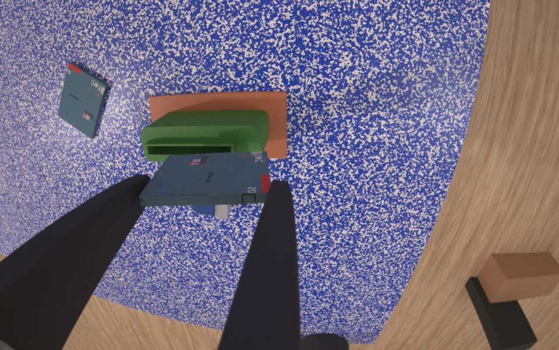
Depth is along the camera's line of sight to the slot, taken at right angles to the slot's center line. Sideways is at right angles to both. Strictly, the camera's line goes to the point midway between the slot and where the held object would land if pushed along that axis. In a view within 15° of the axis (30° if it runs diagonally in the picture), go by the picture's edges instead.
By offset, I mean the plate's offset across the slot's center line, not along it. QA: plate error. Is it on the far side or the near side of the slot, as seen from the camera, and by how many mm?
Near side, 18 mm

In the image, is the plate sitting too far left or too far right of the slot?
Right

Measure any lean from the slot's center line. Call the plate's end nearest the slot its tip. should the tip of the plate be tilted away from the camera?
no

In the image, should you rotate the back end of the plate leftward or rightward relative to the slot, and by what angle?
Leftward, 5.2°
